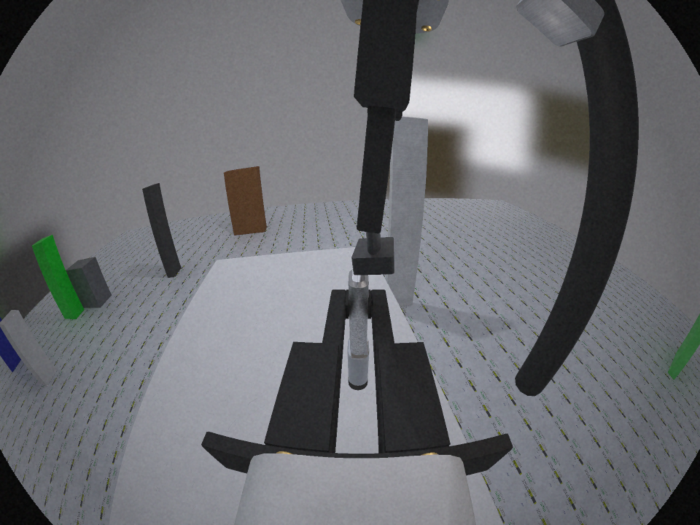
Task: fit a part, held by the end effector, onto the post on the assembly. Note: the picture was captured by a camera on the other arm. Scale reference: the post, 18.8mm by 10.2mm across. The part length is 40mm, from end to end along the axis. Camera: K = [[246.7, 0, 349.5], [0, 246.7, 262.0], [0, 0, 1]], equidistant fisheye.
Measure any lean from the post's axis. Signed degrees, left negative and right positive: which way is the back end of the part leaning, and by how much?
-5.6°
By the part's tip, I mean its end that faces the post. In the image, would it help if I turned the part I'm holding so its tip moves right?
No
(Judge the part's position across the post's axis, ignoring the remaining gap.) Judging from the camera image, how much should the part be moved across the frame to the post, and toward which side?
8 mm toward the left
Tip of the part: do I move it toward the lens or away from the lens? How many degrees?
Away from the lens, 5.0°
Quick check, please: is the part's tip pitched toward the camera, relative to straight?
Yes
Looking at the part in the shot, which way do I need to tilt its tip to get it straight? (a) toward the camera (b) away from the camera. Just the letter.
b
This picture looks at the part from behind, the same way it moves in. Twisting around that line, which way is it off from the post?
Clockwise.
